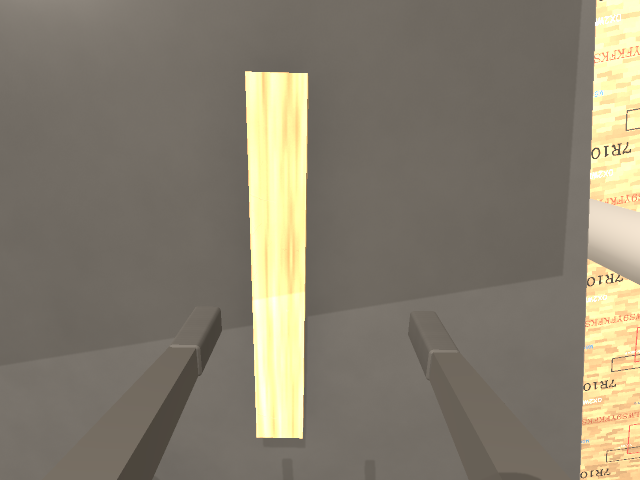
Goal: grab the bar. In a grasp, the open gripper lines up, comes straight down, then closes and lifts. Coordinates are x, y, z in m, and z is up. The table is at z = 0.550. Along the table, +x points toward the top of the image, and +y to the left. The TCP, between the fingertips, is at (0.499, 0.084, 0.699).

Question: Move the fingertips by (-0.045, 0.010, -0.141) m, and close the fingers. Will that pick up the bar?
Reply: No.

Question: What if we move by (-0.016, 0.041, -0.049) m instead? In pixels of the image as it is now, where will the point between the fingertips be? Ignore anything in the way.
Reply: (220, 298)

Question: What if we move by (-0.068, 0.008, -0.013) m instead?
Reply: (296, 463)
